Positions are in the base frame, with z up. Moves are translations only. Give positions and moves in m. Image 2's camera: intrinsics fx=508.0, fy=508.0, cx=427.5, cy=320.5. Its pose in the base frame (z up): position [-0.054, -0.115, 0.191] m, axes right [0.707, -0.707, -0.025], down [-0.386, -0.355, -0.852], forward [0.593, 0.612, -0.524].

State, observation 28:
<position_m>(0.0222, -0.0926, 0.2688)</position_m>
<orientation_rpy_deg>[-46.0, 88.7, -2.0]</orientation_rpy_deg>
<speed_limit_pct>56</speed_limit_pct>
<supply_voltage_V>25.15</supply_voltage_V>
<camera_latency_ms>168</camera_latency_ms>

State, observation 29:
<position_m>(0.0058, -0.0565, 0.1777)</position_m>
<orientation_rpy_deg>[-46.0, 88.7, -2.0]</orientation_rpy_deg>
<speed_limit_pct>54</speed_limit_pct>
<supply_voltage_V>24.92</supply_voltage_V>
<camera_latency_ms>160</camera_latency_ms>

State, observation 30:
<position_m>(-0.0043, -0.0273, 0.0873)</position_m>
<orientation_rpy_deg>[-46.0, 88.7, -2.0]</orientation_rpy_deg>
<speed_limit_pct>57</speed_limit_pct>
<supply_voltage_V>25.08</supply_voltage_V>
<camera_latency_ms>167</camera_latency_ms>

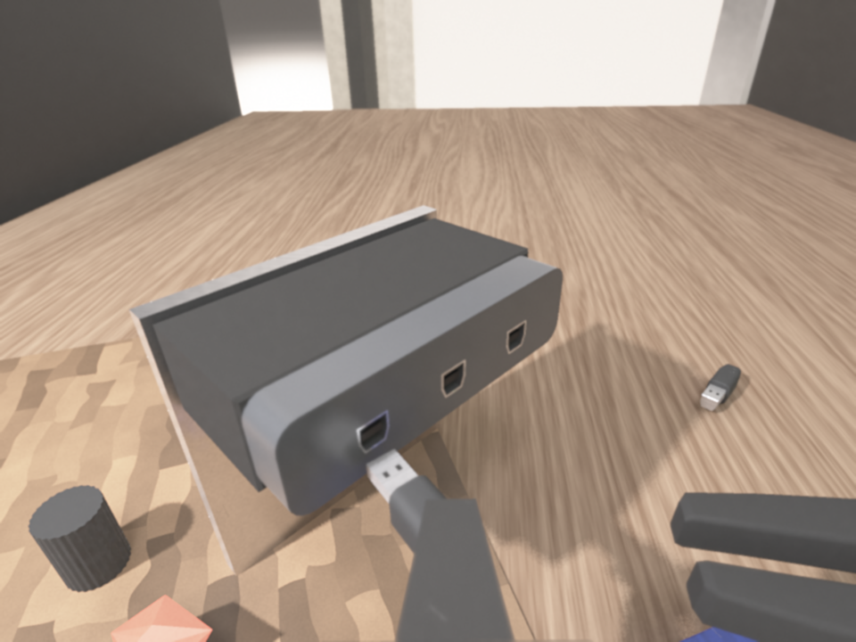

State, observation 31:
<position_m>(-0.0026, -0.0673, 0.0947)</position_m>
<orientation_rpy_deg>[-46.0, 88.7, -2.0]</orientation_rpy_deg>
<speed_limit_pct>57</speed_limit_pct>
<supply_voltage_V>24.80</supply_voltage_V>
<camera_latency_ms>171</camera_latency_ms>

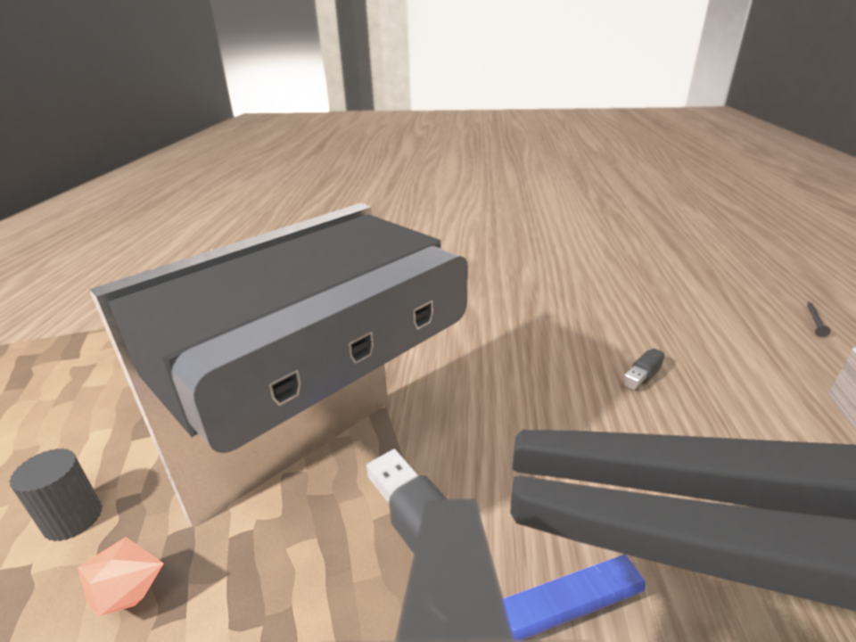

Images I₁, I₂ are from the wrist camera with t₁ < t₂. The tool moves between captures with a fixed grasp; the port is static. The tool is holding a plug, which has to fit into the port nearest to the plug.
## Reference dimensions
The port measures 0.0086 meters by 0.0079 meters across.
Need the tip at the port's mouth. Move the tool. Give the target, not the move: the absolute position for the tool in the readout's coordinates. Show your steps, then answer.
Now at (-0.0026, -0.0673, 0.0947)
Move by (0.0000, 0.0438, 0.0000)
x: -0.0026 + 0.0000 = -0.0026
y: -0.0673 + 0.0438 = -0.0235
z: 0.0947 + 0.0000 = 0.0947
So: (-0.0026, -0.0235, 0.0947)
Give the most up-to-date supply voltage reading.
24.80 V
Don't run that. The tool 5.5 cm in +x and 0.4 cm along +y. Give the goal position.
(0.0524, -0.0633, 0.0947)
